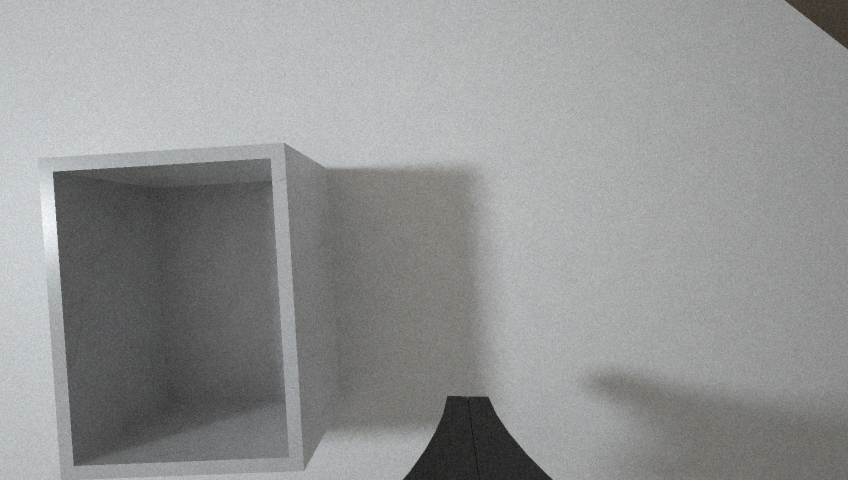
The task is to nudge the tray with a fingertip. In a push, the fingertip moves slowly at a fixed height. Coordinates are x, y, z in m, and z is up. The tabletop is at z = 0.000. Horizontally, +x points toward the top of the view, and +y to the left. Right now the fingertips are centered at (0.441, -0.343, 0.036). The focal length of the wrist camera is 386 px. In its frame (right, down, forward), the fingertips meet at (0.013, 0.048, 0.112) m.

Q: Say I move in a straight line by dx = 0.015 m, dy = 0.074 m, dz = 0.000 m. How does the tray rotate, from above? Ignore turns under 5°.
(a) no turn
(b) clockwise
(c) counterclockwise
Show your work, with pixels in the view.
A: The push goes from (467, 403) to (215, 348).
In the view, it goes mostly left.
The center of mass is at (220, 298). Projected to the push's height, it's at (184, 310).
The push's line passes below the center of mass.
Pushing left, below the center of mass, turns it clockwise.
Answer: b
